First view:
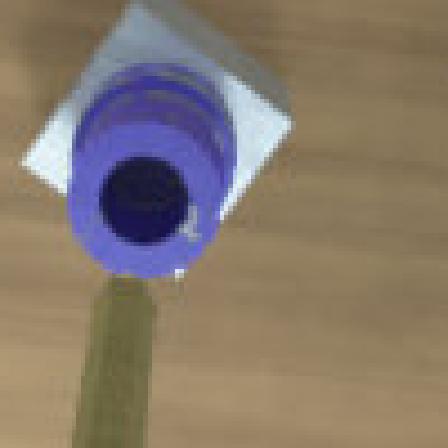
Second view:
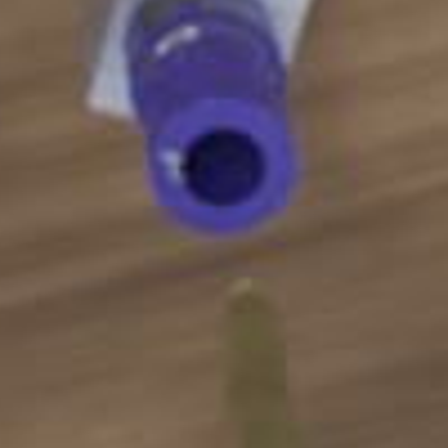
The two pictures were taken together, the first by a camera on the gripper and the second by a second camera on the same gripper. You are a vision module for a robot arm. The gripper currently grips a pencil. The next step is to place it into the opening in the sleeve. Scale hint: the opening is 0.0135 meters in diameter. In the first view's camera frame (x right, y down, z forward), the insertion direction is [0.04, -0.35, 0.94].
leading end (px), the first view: [129, 273]
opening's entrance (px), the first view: [144, 201]
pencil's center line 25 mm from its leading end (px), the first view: [121, 334]
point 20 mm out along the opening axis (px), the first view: [138, 226]
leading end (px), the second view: [243, 277]
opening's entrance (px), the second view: [223, 167]
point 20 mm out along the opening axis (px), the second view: [233, 222]
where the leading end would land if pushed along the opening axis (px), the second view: [220, 156]
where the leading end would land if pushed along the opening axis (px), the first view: [142, 214]
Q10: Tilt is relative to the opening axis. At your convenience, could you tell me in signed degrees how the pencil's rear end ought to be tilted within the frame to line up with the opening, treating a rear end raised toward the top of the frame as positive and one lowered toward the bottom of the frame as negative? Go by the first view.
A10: +5°
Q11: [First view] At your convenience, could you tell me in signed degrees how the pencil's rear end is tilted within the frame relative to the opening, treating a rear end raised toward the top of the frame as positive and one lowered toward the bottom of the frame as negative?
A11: -5°
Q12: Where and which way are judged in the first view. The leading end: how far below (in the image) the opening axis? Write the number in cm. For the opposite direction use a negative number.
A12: +0.19
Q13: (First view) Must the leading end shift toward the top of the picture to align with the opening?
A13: yes
